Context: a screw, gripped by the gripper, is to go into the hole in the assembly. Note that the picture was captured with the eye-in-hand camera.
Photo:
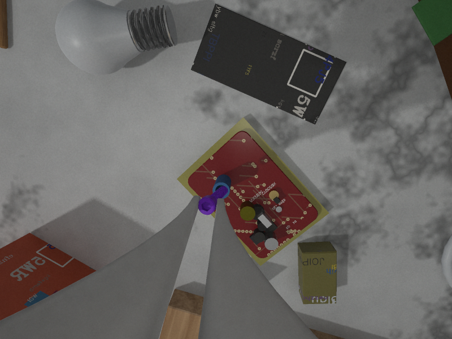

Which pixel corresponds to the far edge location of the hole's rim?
(219, 196)
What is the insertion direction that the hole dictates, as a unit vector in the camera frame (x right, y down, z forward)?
[0.07, -0.19, 0.98]
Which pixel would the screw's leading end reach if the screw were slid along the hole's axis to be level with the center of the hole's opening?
(224, 186)
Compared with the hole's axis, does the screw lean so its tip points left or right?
right
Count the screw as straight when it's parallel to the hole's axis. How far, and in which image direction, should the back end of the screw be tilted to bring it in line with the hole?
10° to the right
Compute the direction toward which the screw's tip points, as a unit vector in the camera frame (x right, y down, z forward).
[0.23, -0.13, 0.96]
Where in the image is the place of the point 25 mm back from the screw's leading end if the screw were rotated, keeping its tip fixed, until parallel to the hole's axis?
(218, 211)
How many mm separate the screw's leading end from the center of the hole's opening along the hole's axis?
5 mm
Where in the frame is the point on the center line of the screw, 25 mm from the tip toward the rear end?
(206, 206)
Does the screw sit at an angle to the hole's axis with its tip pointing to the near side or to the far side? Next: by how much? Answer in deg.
far side, 1°
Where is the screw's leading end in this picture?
(223, 190)
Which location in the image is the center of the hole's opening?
(221, 190)
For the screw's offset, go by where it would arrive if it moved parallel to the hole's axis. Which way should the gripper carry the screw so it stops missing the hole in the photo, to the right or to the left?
It should carry it to the left.
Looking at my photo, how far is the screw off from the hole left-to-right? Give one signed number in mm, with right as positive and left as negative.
+1 mm
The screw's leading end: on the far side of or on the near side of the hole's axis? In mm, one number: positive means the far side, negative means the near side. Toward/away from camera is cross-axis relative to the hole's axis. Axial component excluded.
-2
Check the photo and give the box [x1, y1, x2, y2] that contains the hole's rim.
[215, 185, 227, 196]
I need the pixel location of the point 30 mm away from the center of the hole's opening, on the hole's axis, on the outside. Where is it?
(214, 216)
